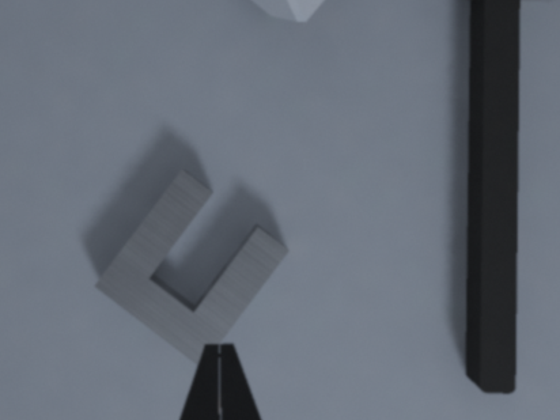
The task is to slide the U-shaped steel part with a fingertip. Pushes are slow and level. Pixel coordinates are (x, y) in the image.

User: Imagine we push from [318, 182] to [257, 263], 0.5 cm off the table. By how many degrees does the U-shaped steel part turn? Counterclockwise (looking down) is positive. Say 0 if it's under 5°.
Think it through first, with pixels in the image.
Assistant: In the image, it goes mostly down.
The center of mass is at [187, 272].
The push's line passes right of the center of mass.
Pushing down, right of the center of mass, turns it clockwise.
Answer: -12
